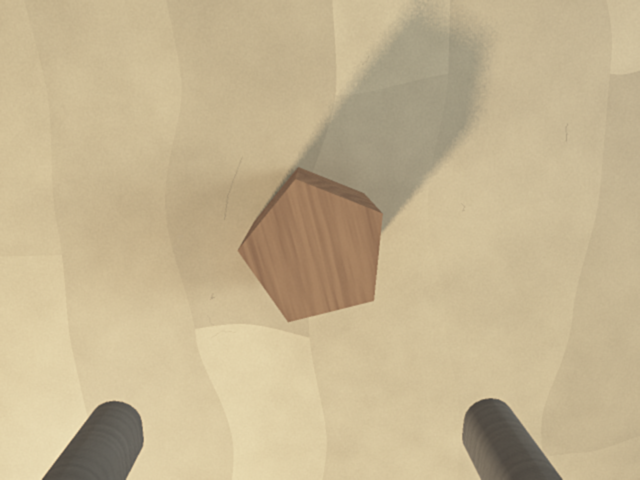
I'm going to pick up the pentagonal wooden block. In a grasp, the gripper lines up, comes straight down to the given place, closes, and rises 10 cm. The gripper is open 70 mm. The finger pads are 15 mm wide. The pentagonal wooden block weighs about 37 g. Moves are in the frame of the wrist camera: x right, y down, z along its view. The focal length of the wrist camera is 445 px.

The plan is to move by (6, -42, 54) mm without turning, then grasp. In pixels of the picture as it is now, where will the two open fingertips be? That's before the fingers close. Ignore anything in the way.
(225, 236) and (428, 237)

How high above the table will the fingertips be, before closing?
28 mm

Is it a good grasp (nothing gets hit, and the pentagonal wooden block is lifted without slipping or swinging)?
Yes

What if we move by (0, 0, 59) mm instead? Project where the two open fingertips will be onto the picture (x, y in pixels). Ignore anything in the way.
(211, 356) and (408, 355)

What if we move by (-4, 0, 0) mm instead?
(128, 426) and (443, 423)
